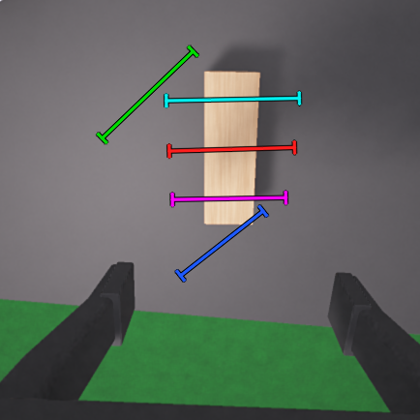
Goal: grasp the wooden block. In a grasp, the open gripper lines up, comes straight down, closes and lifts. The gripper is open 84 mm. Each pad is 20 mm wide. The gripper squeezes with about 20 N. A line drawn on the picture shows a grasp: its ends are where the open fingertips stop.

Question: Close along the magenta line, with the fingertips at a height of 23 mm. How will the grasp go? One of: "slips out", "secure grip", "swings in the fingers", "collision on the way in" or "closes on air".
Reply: secure grip
